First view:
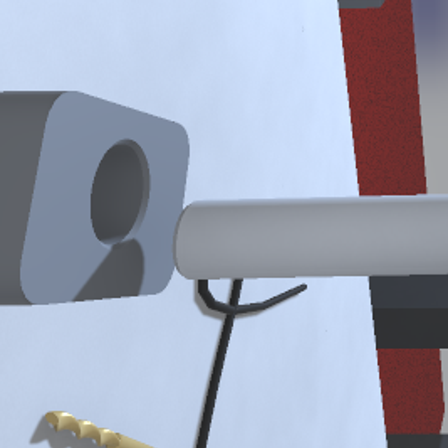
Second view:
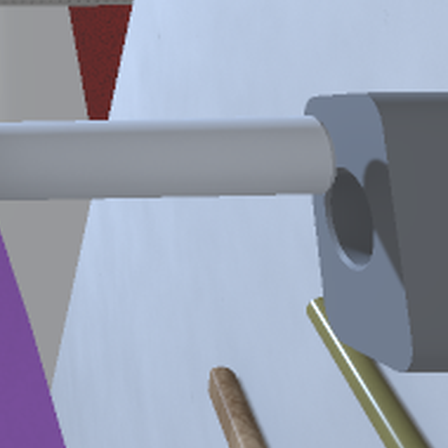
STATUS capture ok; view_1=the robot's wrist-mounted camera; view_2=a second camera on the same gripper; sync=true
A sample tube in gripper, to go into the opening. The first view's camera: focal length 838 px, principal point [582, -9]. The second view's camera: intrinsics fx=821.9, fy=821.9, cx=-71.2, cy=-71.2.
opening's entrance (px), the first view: [122, 193]
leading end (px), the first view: [189, 239]
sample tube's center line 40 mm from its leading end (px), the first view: [414, 234]
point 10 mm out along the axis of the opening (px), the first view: [181, 193]
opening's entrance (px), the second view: [347, 217]
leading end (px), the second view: [319, 154]
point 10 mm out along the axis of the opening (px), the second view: [293, 218]
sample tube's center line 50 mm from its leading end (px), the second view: [39, 160]
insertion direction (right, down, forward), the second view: [1.00, -0.01, -0.01]
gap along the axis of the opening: 6.9 mm
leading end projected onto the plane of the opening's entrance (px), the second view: [359, 154]
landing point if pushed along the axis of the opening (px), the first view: [150, 239]
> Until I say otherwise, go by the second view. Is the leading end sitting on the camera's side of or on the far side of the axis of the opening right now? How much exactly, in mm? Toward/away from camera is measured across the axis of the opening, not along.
camera's side, 8.0 mm
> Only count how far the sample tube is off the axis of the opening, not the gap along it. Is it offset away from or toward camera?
Toward
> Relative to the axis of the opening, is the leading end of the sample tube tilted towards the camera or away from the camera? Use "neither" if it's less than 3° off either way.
neither
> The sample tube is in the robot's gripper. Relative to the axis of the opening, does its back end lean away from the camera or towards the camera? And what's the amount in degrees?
away, 1°
